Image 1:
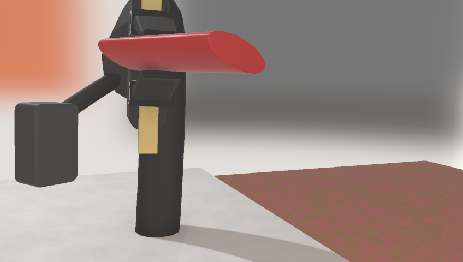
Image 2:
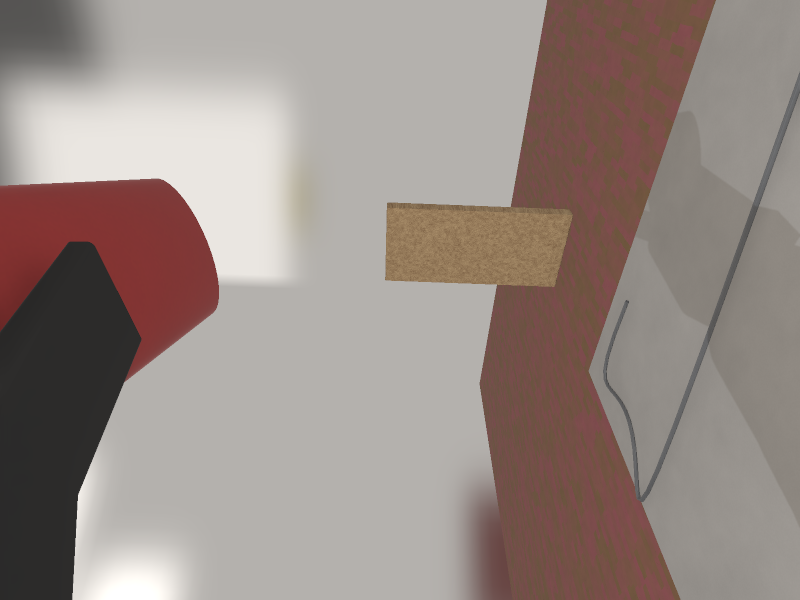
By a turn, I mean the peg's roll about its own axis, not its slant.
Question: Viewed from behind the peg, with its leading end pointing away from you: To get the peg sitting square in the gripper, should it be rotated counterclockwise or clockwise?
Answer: clockwise

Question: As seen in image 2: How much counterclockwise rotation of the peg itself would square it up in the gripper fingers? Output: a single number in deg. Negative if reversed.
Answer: -17

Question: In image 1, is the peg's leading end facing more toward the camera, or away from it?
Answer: toward
